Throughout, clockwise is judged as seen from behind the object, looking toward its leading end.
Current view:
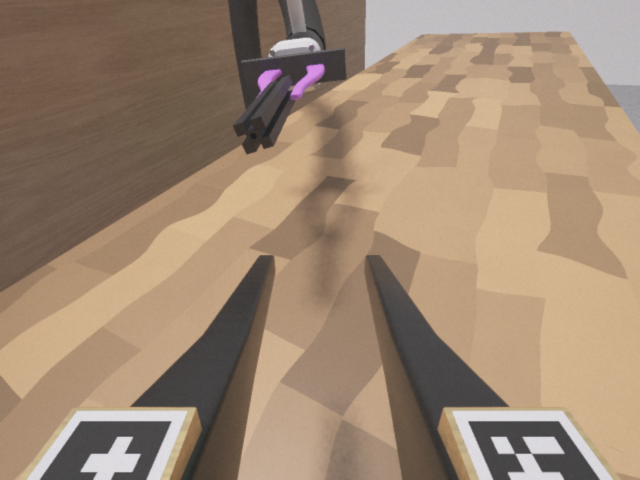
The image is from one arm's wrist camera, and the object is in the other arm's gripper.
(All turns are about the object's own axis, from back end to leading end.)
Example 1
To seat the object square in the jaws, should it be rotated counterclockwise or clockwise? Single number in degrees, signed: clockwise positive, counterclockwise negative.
-12
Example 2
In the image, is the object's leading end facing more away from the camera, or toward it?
Toward
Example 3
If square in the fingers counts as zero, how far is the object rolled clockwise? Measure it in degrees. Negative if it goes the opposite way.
+12
